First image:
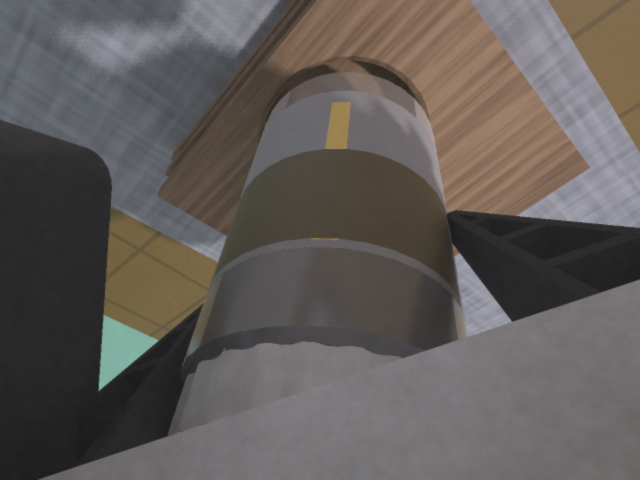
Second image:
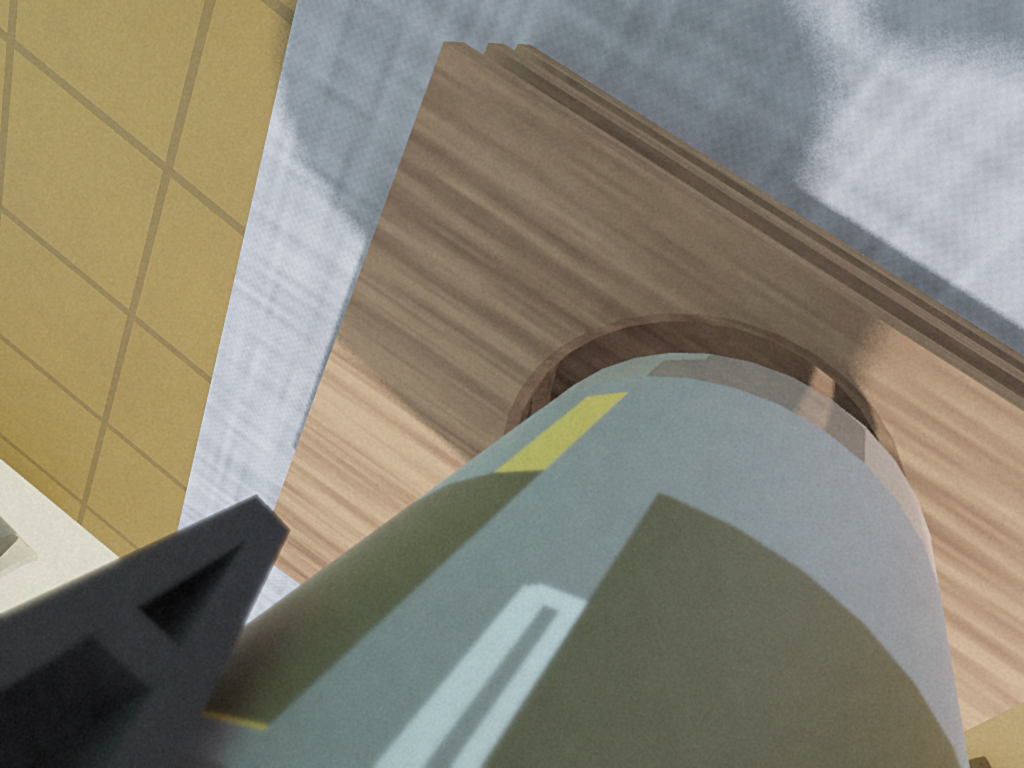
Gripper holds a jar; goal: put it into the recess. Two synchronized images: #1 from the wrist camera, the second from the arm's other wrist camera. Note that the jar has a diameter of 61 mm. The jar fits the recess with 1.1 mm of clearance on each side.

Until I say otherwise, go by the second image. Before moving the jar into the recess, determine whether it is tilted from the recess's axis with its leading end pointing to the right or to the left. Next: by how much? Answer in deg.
6.6 degrees right
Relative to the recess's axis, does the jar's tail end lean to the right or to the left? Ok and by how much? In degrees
6.6 degrees left
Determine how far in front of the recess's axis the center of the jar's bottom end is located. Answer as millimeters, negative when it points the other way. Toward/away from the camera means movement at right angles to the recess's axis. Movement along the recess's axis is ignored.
+1.9
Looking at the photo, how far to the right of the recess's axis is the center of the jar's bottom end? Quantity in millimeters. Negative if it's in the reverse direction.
+3.9
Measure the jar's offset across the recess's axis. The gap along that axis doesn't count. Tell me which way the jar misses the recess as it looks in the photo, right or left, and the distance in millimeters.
Right, 3.9 millimeters
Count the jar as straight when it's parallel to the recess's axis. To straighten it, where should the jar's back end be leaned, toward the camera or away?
It should be leaned away from the camera.
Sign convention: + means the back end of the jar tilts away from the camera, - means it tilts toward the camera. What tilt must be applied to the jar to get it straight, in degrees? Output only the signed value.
+7.3
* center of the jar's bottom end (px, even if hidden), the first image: (347,152)
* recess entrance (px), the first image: (344,144)
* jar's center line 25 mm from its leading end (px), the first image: (343,196)
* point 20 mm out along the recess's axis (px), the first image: (350,173)
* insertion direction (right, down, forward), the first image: [-0.06, -0.68, 0.73]
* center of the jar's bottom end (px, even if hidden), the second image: (696,543)
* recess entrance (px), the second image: (681,498)
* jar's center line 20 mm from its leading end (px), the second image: (660,621)
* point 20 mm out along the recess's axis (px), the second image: (660,576)
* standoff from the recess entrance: 12.7 mm
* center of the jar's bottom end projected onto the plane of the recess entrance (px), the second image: (706,496)
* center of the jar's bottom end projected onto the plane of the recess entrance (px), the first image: (343,134)
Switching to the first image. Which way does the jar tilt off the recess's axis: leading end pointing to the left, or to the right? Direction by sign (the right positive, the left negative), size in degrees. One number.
+9.6
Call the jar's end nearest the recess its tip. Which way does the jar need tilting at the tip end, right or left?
Left
